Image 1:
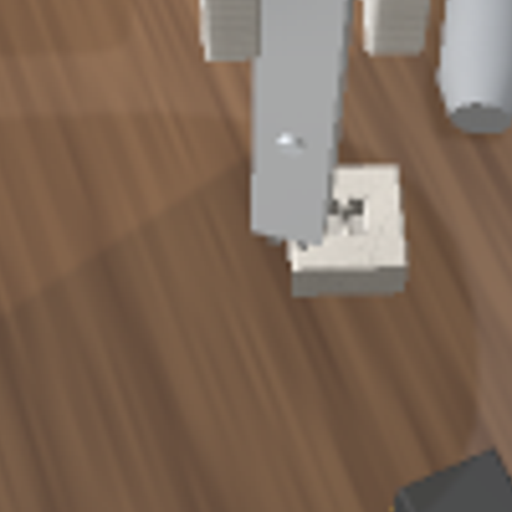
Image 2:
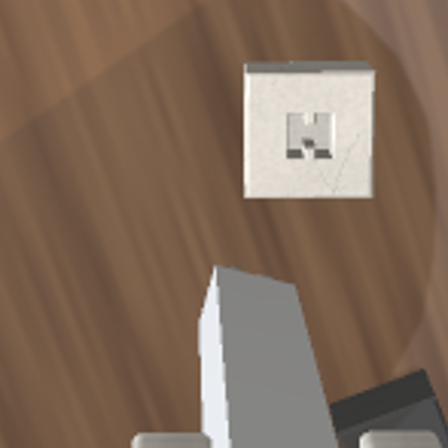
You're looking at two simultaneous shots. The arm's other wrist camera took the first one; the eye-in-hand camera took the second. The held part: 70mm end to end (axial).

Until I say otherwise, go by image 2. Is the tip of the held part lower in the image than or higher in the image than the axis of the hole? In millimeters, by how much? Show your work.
Leading end at (244, 288), hole at (310, 136)
Gap along the axis ≈ 23.0 mm
Pushed straight in, it lands at (240, 235)
Its miss has a component of 98.9 px down in the image
Scale that way ≈ 7.1 px/mm
Offset = 98.9 / 7.1 = 13.9 mm
=> Lower, 13.9 mm
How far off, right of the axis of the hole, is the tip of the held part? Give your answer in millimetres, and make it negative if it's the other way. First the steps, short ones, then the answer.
Leading end at (244, 288), hole at (310, 136)
Gap along the axis ≈ 23.0 mm
Pushed straight in, it lands at (240, 235)
Its miss has a component of 68.6 px left
Scale that way ≈ 7.31 px/mm
Offset = 68.6 / 7.31 = 9.4 mm
=> -9.4
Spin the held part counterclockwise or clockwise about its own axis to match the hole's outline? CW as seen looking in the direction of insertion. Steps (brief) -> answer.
Across its leading end, its midline runs from (229, 284) to (260, 292)
Matched to the hole, that would run from (228, 288) to (261, 288)
So it's rolled about 15° clockwise
=> Counterclockwise
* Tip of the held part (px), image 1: (290, 233)
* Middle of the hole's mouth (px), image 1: (346, 215)
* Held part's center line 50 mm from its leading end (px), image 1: (303, 36)
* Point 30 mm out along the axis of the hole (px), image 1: (354, 118)
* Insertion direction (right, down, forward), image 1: [0.07, 0.51, 0.86]
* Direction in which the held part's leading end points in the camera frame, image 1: [0.05, 0.51, 0.86]
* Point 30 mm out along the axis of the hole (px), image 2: (330, 190)
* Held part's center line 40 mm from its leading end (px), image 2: (265, 429)
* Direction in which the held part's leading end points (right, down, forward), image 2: [-0.03, -0.23, 0.97]
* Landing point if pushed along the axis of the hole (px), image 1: (289, 300)
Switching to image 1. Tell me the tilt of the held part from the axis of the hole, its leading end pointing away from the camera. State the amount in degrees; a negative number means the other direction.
0
